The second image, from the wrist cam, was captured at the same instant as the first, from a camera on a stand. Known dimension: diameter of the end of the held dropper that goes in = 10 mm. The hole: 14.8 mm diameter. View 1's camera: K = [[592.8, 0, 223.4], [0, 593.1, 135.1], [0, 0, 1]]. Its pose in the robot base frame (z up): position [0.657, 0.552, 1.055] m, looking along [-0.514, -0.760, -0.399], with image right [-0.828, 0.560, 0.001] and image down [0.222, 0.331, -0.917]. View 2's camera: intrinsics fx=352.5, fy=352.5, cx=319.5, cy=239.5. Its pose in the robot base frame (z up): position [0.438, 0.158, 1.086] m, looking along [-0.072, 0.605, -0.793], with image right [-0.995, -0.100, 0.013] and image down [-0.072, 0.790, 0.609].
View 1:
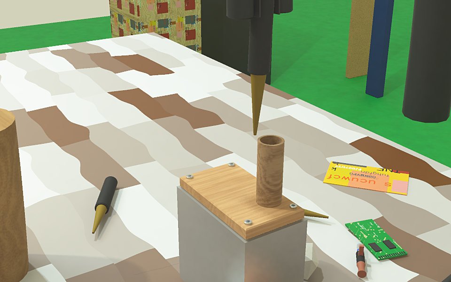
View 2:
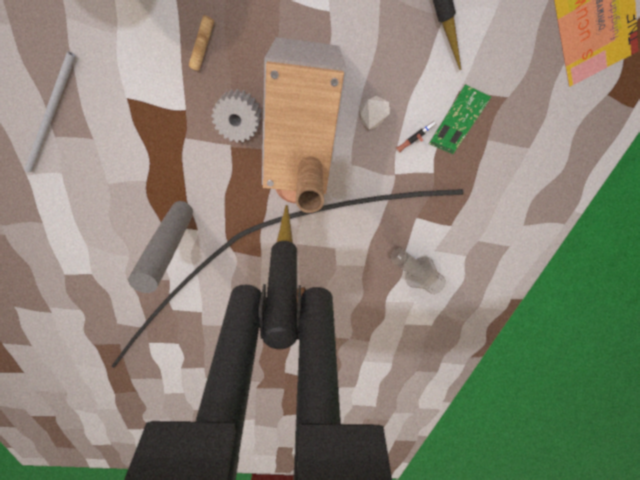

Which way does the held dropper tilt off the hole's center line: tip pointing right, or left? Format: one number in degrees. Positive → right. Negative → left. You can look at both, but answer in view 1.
-2
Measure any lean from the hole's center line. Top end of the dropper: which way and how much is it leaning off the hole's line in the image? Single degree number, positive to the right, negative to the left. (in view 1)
2°
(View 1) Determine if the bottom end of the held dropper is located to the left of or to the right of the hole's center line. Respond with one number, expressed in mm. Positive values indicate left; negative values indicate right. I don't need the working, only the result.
11
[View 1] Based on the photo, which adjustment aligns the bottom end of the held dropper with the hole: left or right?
right
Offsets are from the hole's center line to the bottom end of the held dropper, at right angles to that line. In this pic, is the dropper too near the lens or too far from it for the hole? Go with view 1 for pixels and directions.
Too near
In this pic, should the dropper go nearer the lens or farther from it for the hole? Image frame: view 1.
Farther
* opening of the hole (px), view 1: (271, 140)
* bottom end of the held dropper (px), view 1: (254, 134)
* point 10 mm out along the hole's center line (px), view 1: (271, 126)
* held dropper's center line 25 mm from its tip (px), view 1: (257, 98)
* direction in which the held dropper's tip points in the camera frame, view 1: [-0.03, 0.92, 0.39]
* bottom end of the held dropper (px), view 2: (286, 206)
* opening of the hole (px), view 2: (309, 200)
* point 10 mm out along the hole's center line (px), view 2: (309, 209)
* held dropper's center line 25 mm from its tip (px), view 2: (285, 230)
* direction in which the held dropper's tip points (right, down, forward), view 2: [-0.05, -0.62, 0.79]
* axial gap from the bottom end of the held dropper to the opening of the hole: 7 mm
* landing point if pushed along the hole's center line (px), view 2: (287, 199)
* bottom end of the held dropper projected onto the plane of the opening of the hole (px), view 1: (254, 145)
